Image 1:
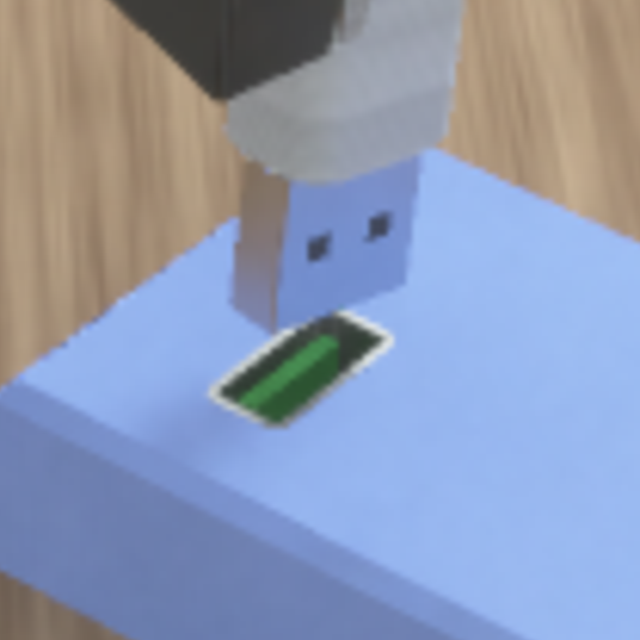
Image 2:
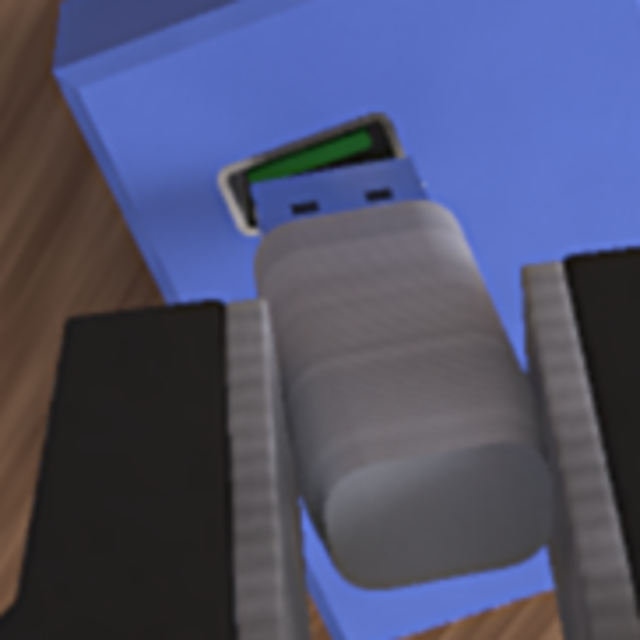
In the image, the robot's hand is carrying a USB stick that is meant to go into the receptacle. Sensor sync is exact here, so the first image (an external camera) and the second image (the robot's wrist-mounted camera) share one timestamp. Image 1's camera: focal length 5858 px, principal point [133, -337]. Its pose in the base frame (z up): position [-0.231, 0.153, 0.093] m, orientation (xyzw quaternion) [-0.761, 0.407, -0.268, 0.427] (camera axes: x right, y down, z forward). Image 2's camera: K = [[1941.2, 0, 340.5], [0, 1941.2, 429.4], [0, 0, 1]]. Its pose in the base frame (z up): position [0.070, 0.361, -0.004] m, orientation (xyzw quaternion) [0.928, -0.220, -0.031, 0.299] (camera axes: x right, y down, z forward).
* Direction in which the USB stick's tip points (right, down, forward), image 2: [-0.14, -0.52, 0.84]
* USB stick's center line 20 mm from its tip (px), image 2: [377, 326]
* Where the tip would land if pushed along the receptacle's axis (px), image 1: [311, 356]
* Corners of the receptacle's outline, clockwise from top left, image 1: [213, 394], [325, 308], [388, 338], [277, 426]
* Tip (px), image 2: [334, 196]
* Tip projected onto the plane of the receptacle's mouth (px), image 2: [330, 167]
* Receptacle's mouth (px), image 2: [314, 174]
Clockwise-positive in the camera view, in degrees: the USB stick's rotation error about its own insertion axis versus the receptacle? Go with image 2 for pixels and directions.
13.4°
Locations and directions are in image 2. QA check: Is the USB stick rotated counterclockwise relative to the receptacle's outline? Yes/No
No
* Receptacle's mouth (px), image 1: [301, 366]
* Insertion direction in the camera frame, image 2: [-0.07, -0.57, 0.82]
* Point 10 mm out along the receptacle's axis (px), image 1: [313, 240]
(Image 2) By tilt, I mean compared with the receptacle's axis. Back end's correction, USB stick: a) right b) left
b
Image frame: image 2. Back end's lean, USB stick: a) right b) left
a
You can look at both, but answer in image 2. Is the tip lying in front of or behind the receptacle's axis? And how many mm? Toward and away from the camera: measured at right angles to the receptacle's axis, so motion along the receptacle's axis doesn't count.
In front, 0.5 mm
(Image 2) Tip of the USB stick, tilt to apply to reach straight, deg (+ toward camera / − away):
2.3°
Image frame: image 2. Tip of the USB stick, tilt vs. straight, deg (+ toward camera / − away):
-2.3°
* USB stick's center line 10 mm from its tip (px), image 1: [333, 163]
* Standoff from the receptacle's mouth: 4.7 mm
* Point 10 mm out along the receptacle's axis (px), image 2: [322, 239]
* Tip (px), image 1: [317, 297]
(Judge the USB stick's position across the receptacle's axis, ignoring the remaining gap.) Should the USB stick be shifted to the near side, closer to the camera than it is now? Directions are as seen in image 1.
Yes
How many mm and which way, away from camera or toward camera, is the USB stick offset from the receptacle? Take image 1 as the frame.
1.2 mm away from the camera.
